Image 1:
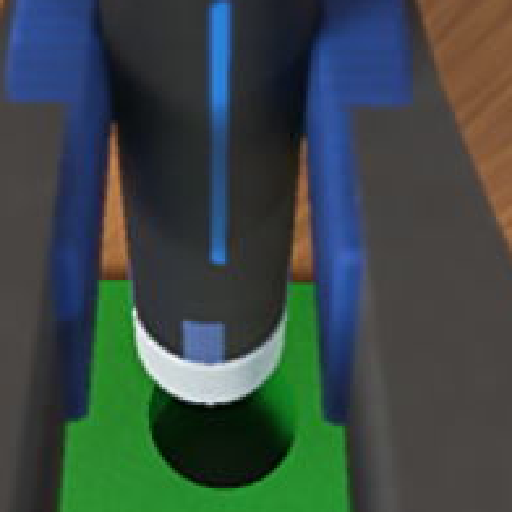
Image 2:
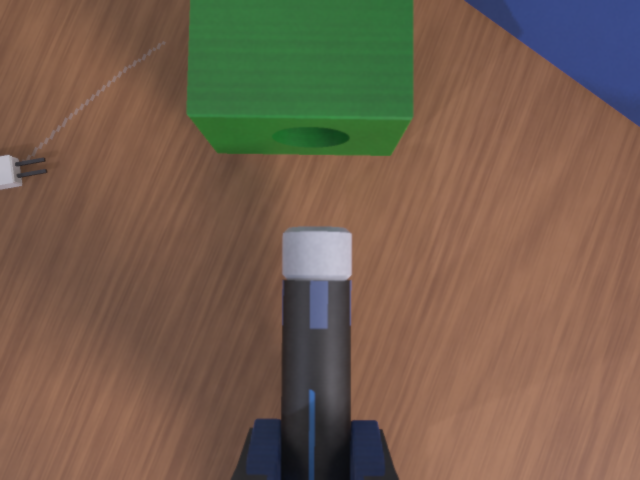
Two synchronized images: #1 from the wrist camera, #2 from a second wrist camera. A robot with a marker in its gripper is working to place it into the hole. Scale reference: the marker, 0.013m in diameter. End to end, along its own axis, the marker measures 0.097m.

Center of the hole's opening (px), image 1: (223, 414)
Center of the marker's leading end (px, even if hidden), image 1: (209, 336)
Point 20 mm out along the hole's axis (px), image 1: (226, 340)
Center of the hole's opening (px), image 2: (310, 137)
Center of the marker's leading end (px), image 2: (317, 228)
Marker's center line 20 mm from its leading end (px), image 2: (316, 334)
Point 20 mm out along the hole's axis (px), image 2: (309, 243)
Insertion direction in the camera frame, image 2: [0.01, -1.00, 0.08]
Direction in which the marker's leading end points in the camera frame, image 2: [0.01, -1.00, 0.05]
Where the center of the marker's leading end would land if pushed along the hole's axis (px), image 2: (318, 140)
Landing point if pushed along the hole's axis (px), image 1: (209, 398)

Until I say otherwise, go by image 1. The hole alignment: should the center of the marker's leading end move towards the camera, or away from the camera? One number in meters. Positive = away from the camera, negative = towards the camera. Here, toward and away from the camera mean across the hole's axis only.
-0.0015

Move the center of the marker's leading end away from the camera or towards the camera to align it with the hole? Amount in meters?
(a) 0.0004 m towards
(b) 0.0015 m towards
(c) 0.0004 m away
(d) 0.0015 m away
b

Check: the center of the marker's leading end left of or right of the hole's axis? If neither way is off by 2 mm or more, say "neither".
neither

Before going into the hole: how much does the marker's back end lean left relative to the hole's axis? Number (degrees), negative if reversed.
0

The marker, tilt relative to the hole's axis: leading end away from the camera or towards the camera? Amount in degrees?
2 degrees towards

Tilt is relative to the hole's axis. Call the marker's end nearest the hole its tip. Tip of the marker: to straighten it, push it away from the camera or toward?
Away

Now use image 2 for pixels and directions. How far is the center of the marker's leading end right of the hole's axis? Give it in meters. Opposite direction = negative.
0.0014

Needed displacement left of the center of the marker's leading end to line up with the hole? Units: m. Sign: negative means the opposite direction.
0.0014
